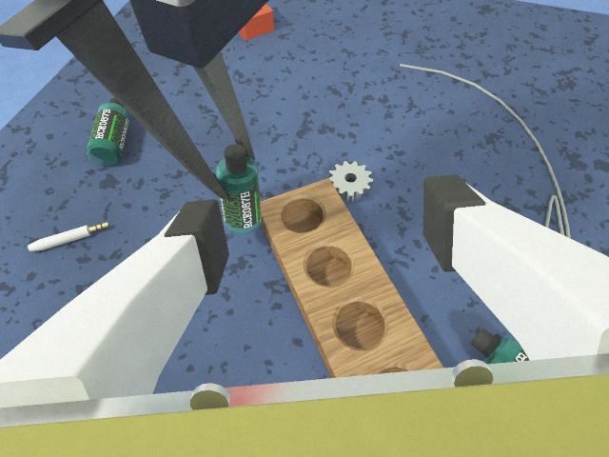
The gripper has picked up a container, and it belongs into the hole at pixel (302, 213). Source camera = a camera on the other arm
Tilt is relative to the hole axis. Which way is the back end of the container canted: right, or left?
It's canted right.

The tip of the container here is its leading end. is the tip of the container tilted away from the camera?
no

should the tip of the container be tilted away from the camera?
yes

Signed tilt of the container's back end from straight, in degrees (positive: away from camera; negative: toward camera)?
+5°

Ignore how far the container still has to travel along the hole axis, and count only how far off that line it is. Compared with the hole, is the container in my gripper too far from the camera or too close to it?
It's too close to the camera.

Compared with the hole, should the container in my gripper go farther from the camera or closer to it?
It should go farther from the camera.

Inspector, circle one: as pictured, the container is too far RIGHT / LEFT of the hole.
Left

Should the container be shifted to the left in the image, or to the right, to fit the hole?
It should be shifted to the right.
